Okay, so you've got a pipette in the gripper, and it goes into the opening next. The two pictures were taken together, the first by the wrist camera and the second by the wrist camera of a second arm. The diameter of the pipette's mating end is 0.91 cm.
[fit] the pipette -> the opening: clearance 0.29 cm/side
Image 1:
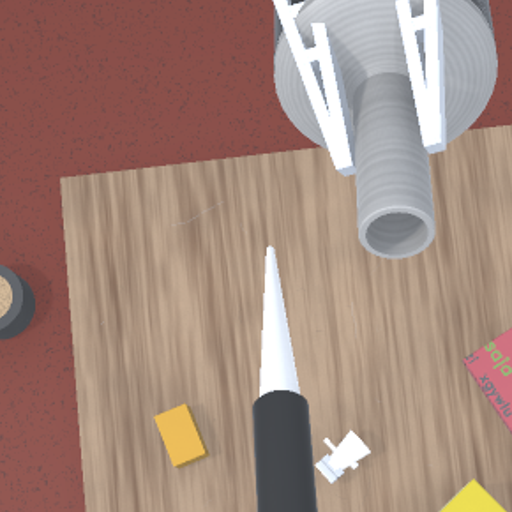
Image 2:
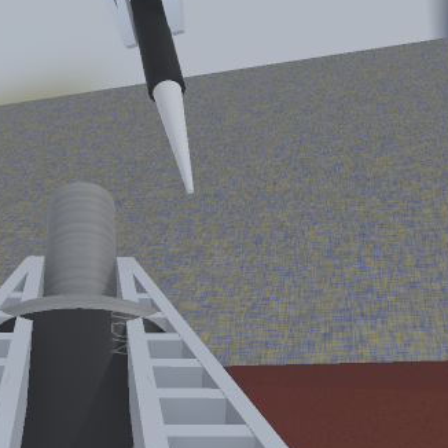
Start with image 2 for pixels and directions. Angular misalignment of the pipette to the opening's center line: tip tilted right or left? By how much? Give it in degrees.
right, 4 degrees
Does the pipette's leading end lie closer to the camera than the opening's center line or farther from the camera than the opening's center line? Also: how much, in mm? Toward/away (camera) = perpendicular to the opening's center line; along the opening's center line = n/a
closer, 2.6 mm
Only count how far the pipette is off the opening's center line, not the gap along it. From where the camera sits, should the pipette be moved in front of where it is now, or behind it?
behind
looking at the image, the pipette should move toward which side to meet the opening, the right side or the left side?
the left side
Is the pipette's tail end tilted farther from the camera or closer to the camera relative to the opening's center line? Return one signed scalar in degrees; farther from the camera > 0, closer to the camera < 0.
-1
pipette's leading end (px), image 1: [270, 249]
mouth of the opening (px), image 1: [397, 234]
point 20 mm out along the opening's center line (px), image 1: [401, 301]
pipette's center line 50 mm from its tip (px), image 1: [281, 422]
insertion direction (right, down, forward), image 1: [-0.04, -0.86, 0.51]
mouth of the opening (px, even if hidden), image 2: [81, 205]
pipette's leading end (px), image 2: [190, 191]
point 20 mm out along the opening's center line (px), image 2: [82, 157]
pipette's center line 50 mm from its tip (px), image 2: [165, 82]
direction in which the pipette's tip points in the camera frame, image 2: [0.09, 0.68, -0.72]
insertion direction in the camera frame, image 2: [0.02, 0.67, -0.74]
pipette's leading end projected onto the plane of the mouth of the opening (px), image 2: [190, 192]
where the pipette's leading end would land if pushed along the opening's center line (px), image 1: [270, 248]
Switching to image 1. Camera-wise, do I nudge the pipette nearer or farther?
nearer
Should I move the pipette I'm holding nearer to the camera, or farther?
I should move it nearer.
